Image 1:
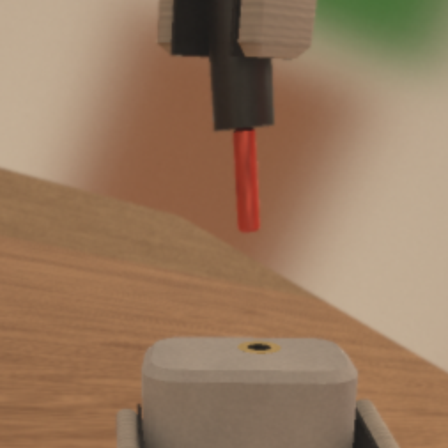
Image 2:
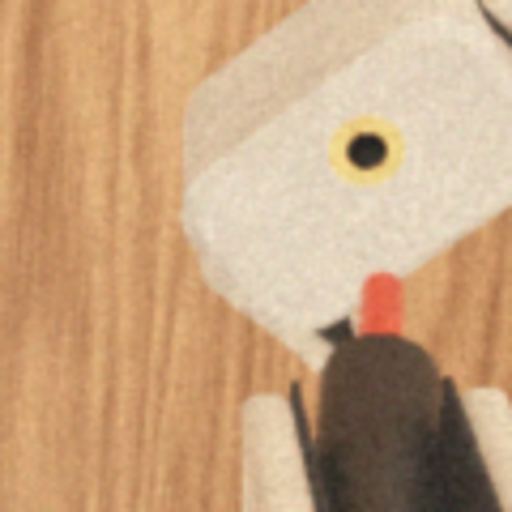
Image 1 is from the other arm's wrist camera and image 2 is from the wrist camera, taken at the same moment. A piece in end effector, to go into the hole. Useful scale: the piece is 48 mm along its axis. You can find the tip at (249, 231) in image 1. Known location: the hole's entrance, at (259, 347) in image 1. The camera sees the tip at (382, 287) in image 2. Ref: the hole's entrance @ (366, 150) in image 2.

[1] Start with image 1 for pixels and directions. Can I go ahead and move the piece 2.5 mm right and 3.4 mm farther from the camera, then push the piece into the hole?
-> Not yet. Tilt the piece's tail end 5° right and 3° closer to the camera, pivoting on its tip. Then make that move, and push it straight in.
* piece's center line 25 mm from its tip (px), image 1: (241, 86)
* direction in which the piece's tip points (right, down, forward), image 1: [0.10, 0.97, 0.24]
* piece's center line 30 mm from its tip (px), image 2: (378, 460)
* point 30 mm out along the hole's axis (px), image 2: (393, 284)
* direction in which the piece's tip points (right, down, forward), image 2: [0.19, -0.44, 0.88]
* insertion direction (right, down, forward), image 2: [0.10, -0.44, 0.89]
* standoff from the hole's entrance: 22.8 mm
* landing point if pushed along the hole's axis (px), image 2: (363, 186)
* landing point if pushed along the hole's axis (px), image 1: (245, 352)
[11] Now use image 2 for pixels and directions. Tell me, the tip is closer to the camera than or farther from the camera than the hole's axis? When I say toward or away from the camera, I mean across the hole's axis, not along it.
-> farther
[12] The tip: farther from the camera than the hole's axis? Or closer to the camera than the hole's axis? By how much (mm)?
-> farther, 4.1 mm
